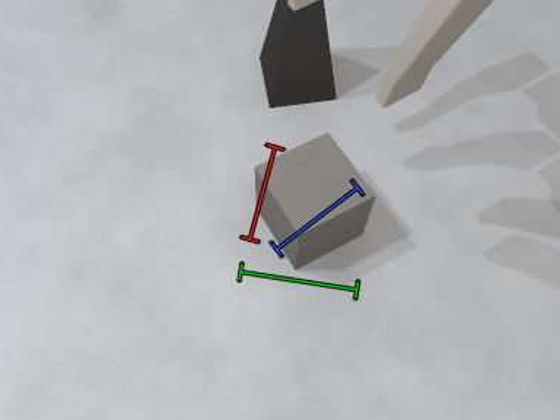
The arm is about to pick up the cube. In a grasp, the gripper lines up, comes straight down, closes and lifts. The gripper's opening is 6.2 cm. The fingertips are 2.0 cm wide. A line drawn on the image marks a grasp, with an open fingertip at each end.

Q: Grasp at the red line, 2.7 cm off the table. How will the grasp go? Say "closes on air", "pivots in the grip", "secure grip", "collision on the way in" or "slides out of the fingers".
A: slides out of the fingers
